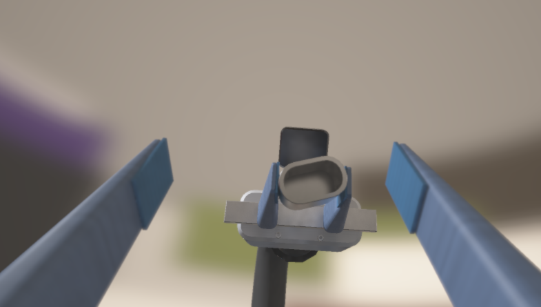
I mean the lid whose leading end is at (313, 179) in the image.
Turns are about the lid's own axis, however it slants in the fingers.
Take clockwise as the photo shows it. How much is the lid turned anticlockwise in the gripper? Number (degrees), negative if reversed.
17
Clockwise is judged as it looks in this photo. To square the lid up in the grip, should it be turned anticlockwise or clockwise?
Clockwise
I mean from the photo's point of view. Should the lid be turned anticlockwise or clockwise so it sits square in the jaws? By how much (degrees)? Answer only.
Clockwise, 17°
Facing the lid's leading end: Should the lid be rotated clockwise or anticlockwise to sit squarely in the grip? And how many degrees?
Clockwise, 17°
